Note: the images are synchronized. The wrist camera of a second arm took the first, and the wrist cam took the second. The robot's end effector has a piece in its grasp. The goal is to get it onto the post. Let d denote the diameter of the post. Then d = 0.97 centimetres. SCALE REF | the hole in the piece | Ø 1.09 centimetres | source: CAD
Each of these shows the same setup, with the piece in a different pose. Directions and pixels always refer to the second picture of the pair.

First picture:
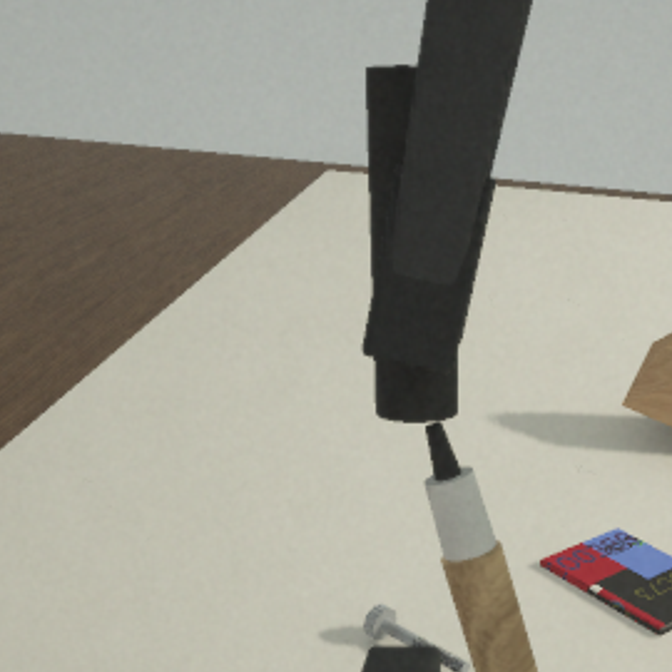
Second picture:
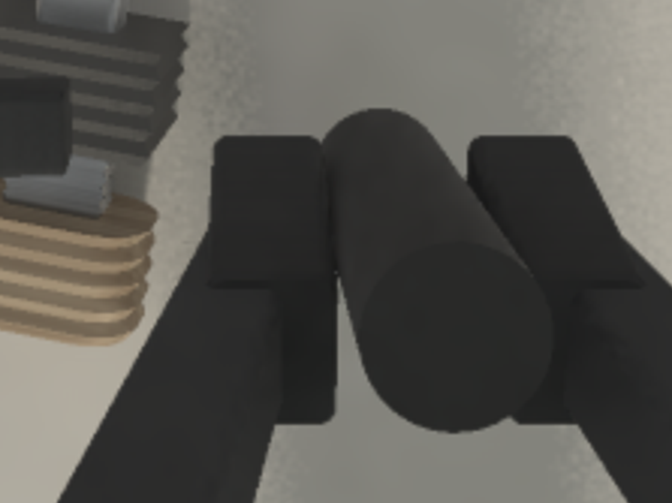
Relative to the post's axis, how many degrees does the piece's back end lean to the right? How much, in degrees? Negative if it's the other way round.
1
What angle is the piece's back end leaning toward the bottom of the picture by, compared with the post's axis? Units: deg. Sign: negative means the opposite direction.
16
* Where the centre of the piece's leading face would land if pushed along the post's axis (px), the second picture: (376, 173)
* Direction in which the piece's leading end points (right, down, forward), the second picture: [-0.02, -0.07, 1.00]

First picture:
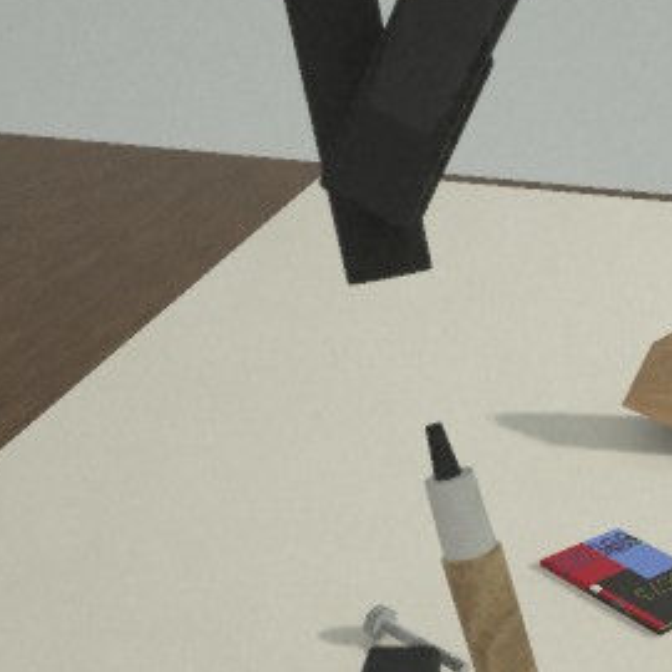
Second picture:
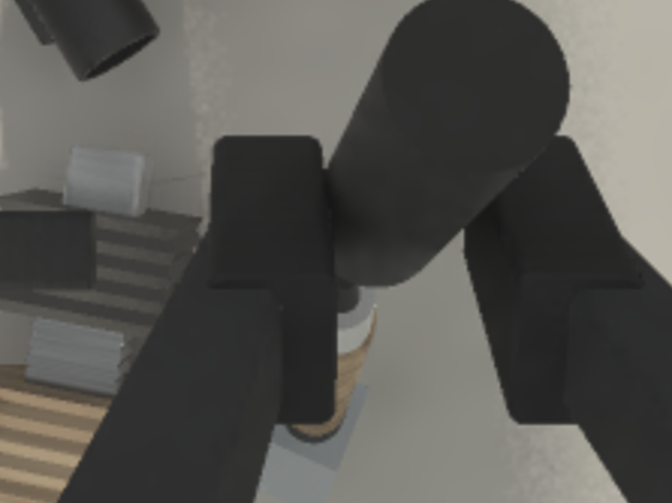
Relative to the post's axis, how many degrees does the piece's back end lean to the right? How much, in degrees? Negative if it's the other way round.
4
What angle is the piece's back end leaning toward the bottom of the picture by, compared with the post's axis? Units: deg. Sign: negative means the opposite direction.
4
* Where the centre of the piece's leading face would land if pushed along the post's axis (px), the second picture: (358, 277)
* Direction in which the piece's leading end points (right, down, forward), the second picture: [-0.06, 0.36, 0.93]

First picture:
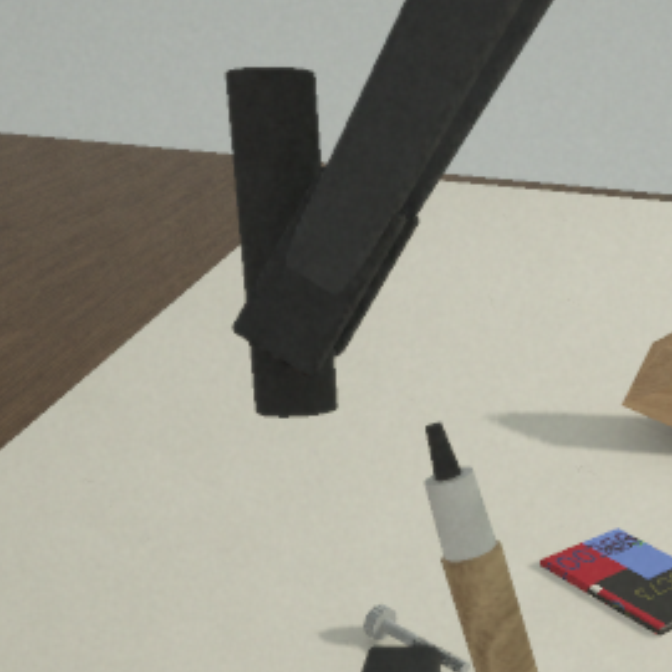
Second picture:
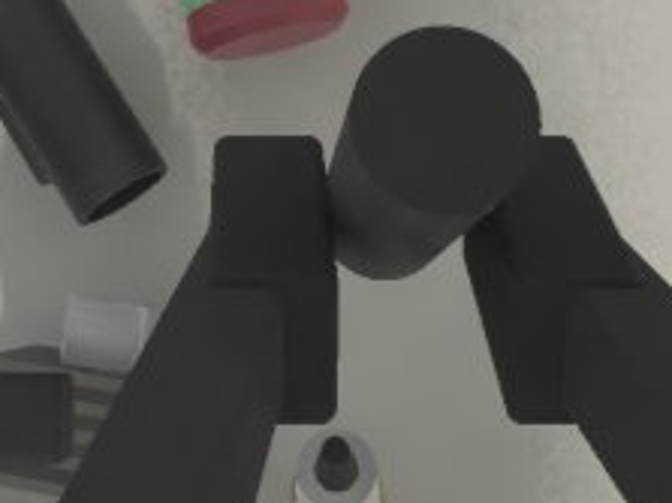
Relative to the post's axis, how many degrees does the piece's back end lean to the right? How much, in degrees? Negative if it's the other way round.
4
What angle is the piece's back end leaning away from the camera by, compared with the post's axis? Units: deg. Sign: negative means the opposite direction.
-13
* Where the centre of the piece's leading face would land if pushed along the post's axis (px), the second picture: (382, 237)
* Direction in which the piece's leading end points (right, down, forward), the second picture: [0.00, 0.30, 0.95]

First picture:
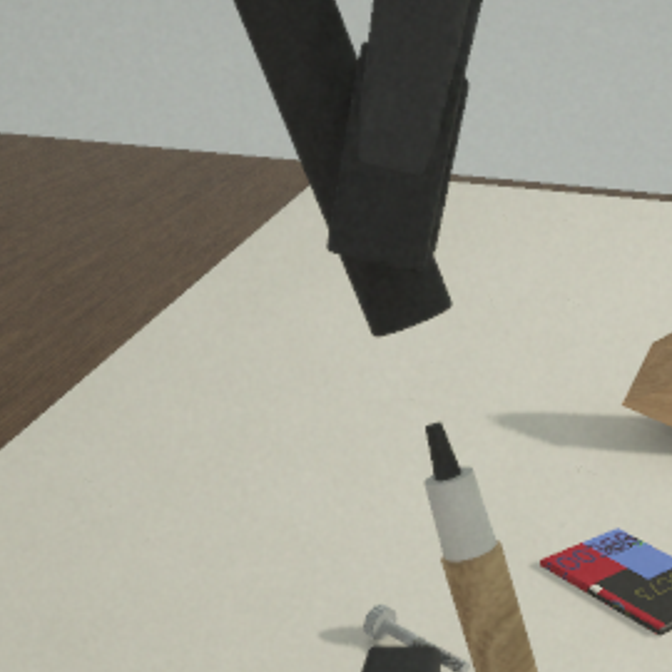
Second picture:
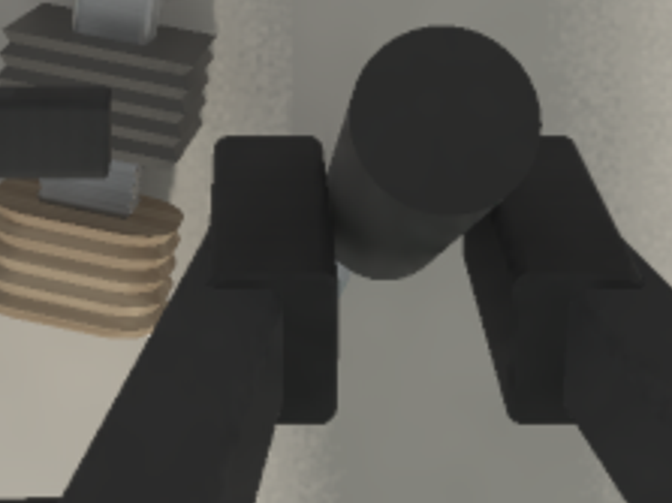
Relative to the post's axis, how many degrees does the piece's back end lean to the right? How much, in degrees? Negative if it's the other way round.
0
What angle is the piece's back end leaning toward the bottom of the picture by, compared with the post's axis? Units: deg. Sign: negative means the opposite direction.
-5
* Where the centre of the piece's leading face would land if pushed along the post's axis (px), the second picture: (369, 218)
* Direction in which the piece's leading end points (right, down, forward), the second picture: [0.00, 0.30, 0.95]

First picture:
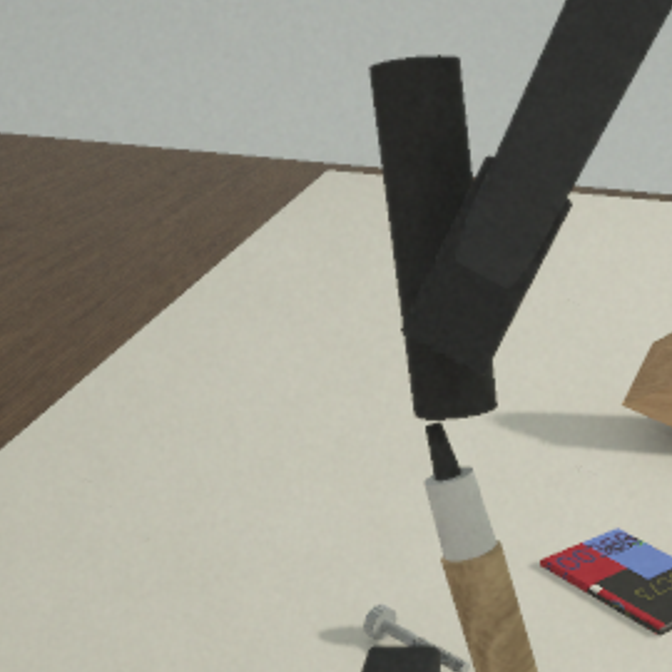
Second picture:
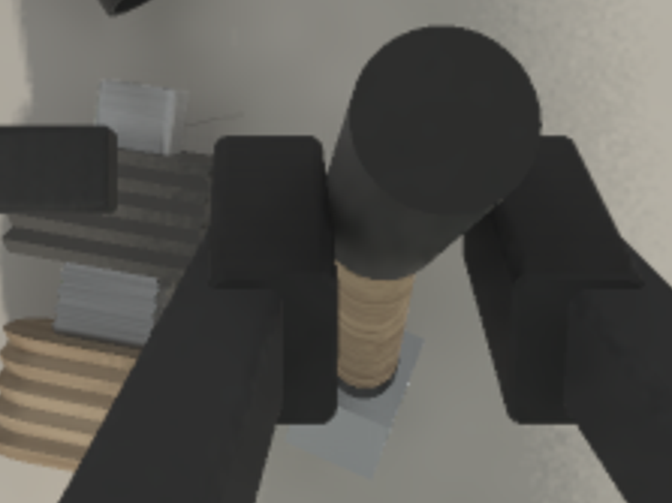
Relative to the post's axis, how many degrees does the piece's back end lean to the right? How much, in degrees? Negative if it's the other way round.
4
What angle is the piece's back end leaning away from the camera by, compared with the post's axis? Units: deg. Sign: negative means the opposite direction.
-9
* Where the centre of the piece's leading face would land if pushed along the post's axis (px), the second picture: (382, 217)
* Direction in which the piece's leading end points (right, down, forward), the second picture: [0.00, 0.30, 0.95]
